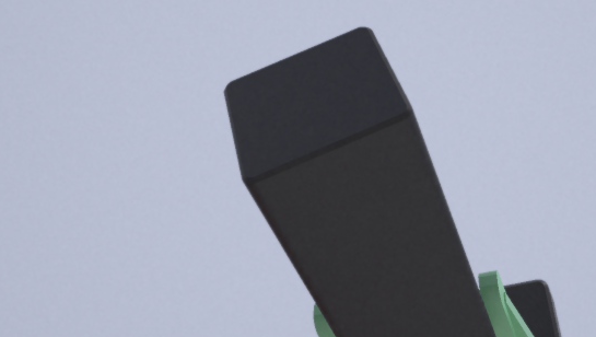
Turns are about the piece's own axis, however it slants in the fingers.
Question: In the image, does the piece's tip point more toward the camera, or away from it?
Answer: toward
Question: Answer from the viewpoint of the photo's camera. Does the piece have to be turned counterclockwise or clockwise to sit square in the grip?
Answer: clockwise
